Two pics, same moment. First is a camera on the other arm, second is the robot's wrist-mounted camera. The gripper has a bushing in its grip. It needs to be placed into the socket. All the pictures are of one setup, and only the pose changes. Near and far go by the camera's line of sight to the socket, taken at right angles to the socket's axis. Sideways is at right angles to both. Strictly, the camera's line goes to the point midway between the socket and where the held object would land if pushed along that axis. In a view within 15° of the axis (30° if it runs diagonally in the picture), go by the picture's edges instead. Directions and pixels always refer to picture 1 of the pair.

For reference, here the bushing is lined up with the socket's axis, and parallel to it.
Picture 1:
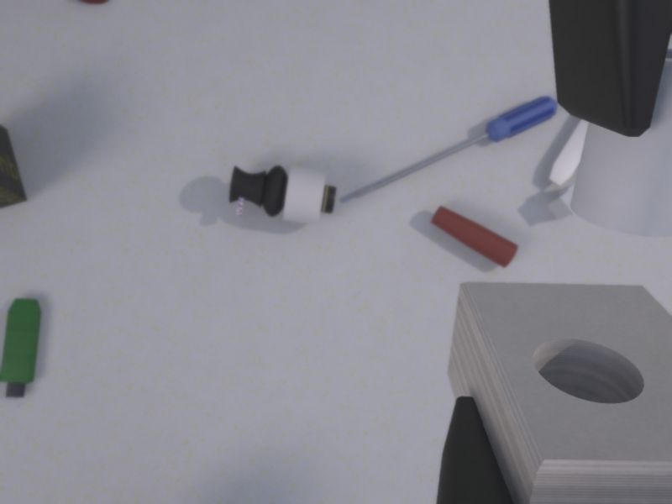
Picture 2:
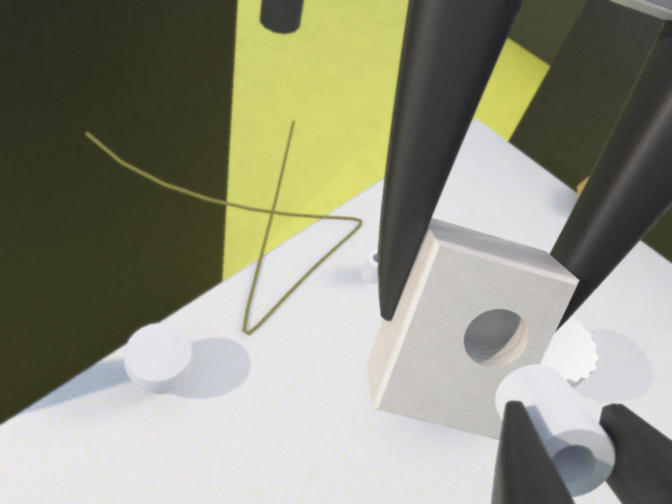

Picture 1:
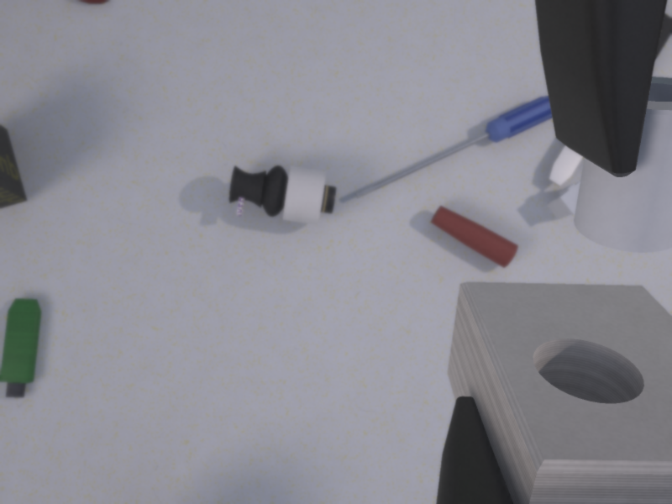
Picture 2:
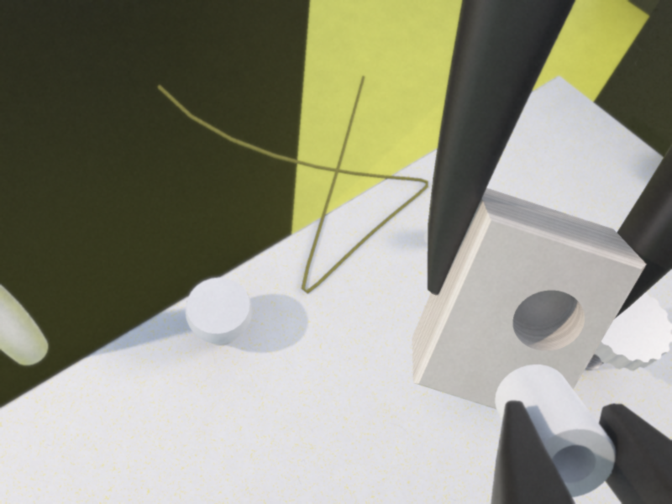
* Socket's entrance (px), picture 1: [587, 368]

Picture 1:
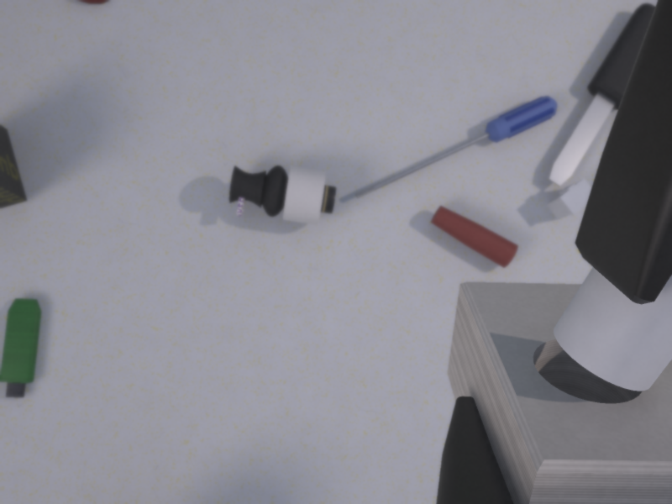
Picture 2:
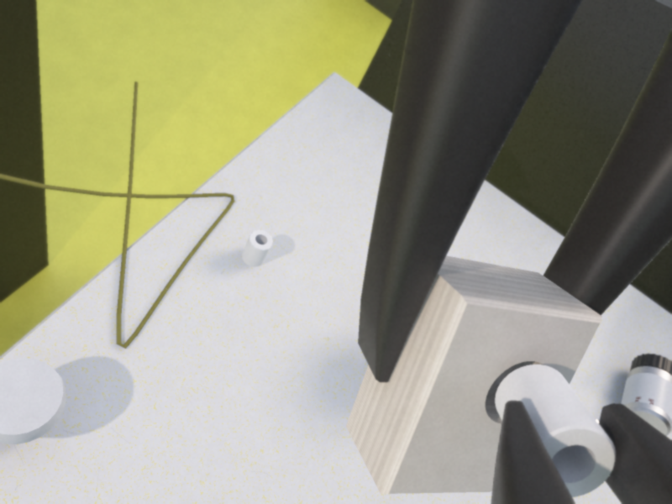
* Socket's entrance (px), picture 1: [587, 368]
